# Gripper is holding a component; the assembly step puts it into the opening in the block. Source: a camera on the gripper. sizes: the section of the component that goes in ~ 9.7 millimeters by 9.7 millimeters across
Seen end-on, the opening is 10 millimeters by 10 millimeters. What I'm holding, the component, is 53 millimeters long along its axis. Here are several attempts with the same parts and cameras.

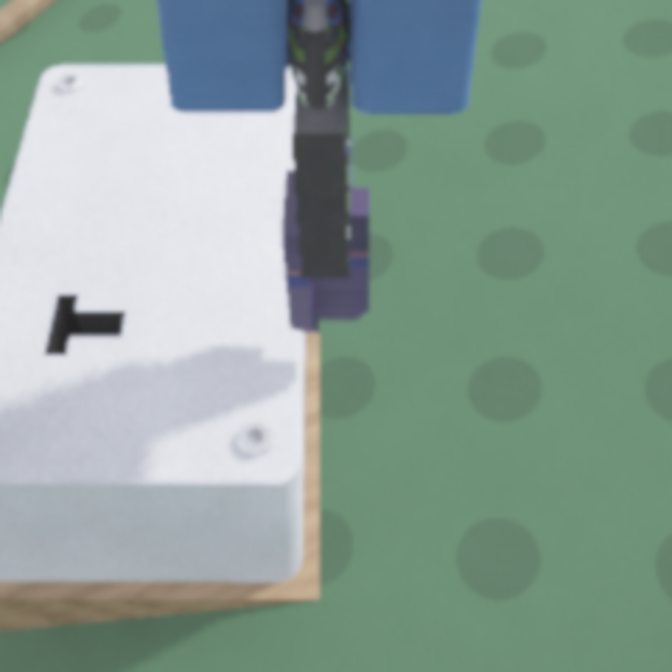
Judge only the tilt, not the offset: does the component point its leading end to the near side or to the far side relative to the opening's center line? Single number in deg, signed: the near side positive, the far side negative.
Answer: -0.4
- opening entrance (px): (87, 324)
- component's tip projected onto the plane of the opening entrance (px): (330, 348)

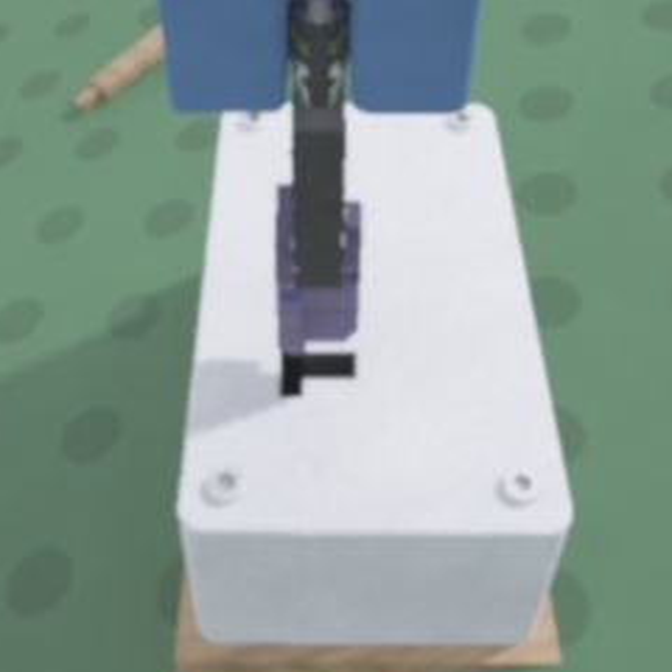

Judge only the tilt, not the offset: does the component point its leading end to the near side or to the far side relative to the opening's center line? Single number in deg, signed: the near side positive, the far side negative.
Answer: 0.0
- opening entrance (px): (318, 365)
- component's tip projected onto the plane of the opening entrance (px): (318, 365)

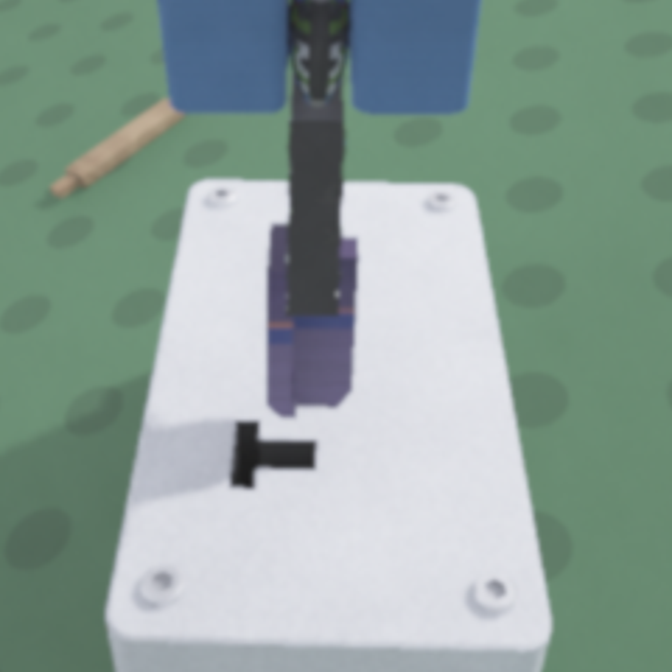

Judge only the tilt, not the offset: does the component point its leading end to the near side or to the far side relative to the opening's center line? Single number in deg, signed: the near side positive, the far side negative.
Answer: 7.4
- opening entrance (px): (274, 454)
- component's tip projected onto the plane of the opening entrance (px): (309, 433)

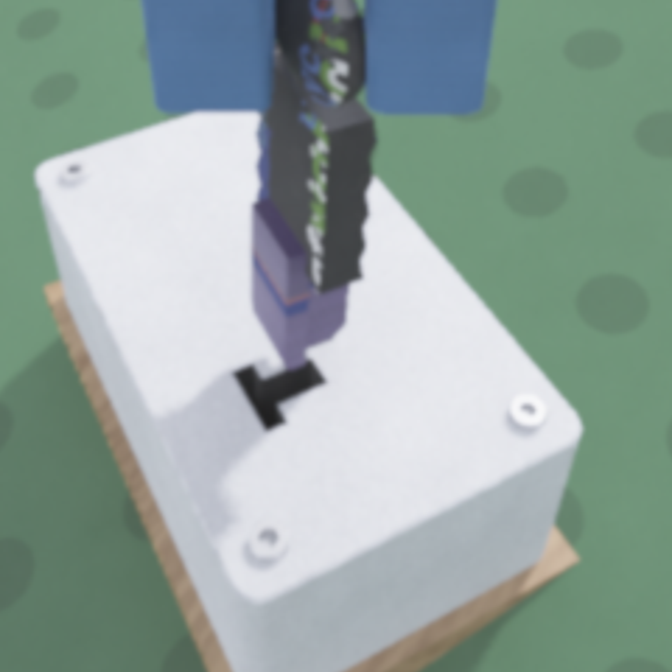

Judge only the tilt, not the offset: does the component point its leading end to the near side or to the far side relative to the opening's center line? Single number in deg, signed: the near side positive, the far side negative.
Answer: 1.6
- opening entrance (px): (284, 385)
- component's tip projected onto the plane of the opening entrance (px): (303, 356)

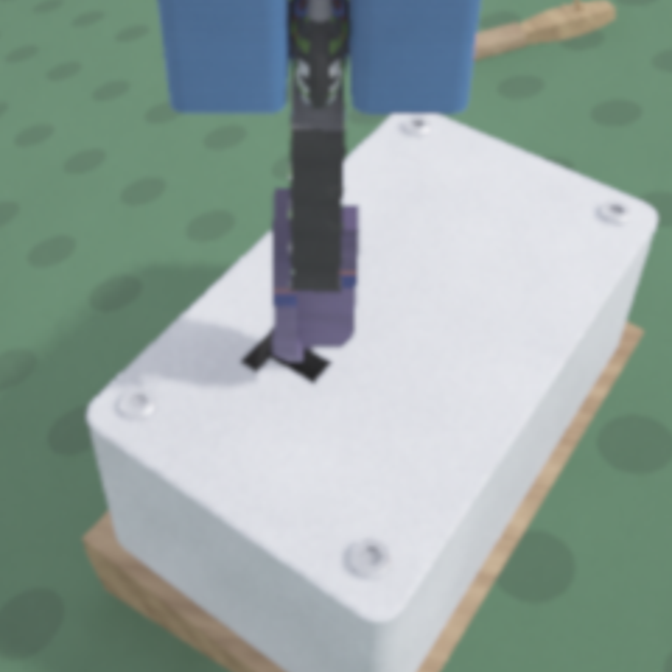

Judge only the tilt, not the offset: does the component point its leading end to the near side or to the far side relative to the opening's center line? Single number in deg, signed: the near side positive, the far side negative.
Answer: 0.9
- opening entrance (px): (292, 355)
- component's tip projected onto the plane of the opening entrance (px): (314, 369)

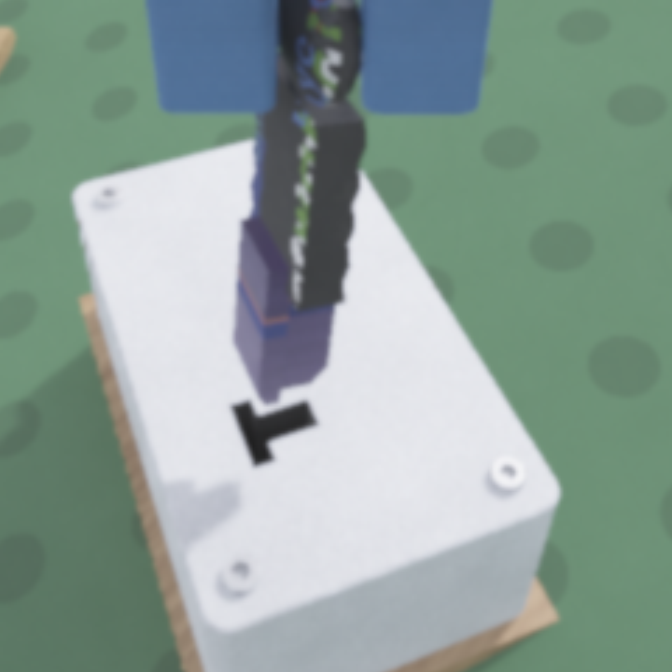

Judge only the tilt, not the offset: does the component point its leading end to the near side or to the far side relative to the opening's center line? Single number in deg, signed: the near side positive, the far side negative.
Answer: 10.0
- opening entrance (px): (277, 423)
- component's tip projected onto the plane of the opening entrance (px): (284, 438)

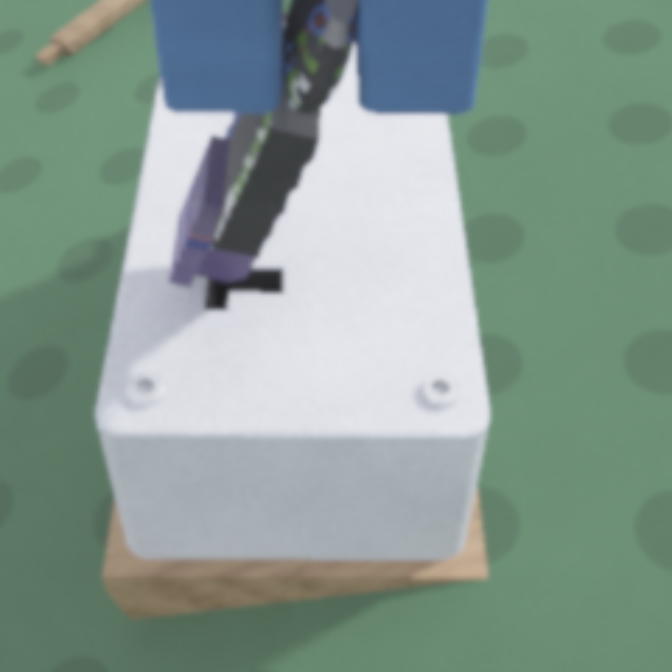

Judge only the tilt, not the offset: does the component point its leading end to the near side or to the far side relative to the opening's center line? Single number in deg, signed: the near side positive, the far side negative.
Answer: -13.8
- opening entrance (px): (245, 280)
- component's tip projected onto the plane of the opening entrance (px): (205, 277)
